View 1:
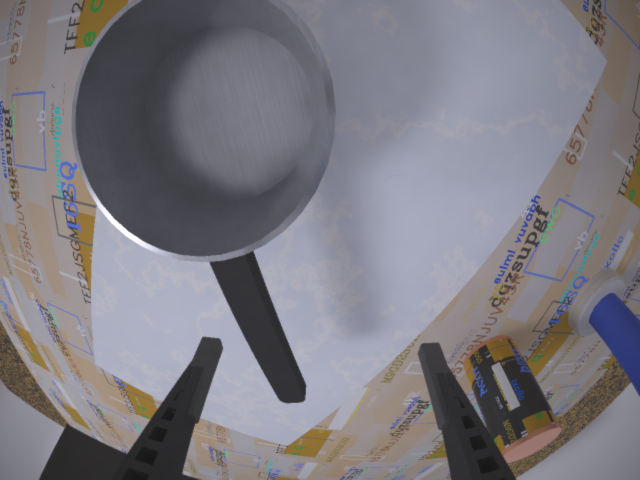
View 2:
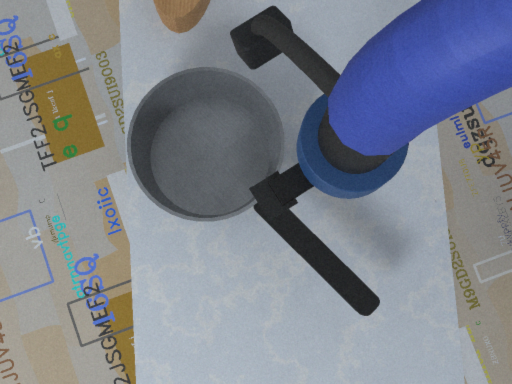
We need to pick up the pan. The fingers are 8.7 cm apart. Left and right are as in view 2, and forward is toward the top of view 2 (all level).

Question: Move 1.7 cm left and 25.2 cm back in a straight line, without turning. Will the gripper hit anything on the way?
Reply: No
